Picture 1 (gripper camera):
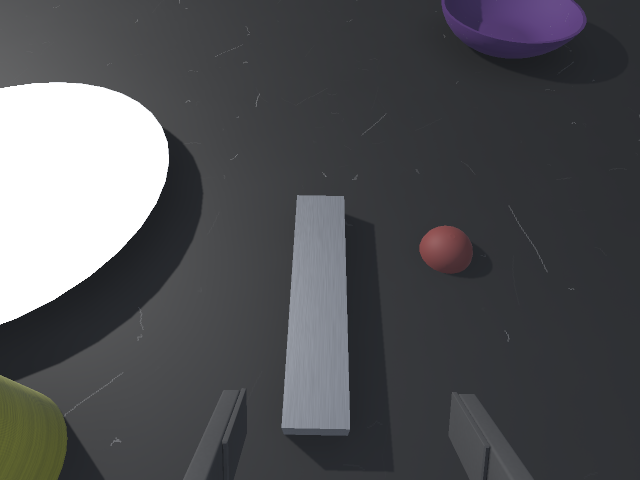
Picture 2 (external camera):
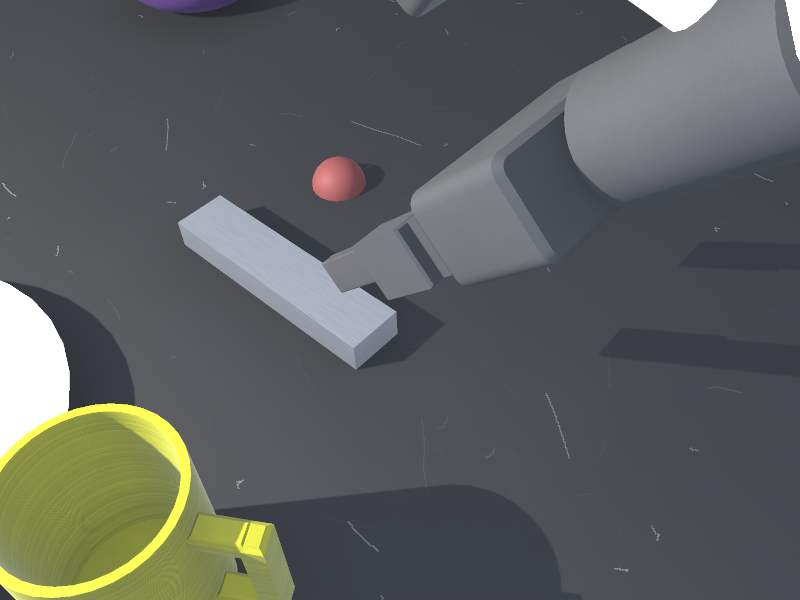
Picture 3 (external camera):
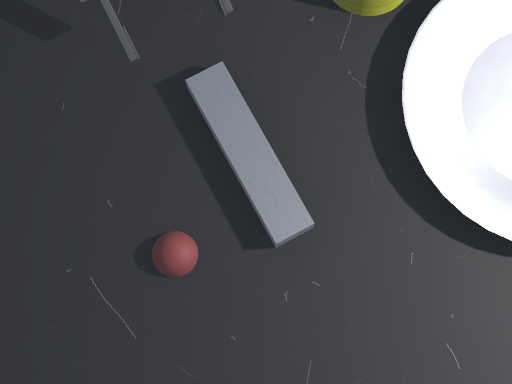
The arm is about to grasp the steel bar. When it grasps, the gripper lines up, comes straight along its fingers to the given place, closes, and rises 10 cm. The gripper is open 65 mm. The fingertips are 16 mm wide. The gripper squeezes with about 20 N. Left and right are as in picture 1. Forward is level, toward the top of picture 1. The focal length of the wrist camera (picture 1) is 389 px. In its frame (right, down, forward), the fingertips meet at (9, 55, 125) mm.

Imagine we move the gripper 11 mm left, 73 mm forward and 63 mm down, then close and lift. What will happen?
It's held firmly, and lifts cleanly.

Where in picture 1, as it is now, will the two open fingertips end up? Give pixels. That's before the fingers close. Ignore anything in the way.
(257, 295) and (373, 297)

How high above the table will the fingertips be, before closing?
21 mm
